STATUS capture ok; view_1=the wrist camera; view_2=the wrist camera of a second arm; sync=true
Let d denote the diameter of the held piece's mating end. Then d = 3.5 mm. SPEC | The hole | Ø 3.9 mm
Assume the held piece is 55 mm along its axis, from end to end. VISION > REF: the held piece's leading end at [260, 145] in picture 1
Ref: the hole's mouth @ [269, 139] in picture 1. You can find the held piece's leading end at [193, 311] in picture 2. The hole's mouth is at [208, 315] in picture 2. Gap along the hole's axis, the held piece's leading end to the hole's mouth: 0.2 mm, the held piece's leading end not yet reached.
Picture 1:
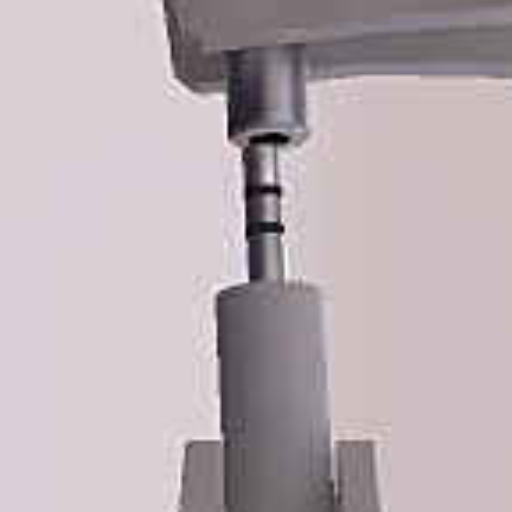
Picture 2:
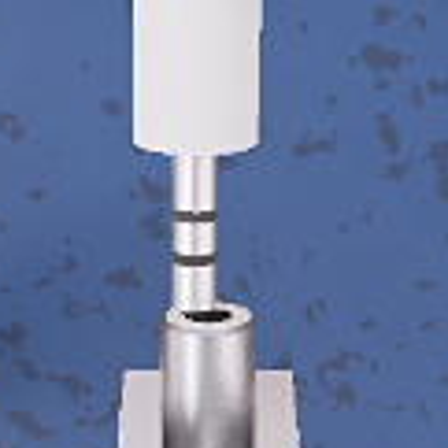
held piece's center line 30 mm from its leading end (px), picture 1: [278, 472]
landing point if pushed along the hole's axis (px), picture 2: [193, 312]
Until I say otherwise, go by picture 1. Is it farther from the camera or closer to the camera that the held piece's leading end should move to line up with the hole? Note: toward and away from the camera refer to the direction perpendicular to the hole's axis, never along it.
closer
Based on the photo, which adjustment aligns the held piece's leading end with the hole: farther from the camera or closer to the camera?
closer
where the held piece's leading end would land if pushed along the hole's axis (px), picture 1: [260, 143]
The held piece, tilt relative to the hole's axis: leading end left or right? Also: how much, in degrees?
0°
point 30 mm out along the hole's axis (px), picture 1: [286, 468]
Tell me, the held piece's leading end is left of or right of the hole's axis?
left
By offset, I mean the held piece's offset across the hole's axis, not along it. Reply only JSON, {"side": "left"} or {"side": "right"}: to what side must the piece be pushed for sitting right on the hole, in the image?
{"side": "right"}
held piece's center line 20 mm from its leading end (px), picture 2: [196, 64]
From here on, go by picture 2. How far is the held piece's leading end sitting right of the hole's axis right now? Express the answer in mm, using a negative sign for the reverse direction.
-1.2
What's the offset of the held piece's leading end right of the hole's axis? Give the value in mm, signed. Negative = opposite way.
-1.2
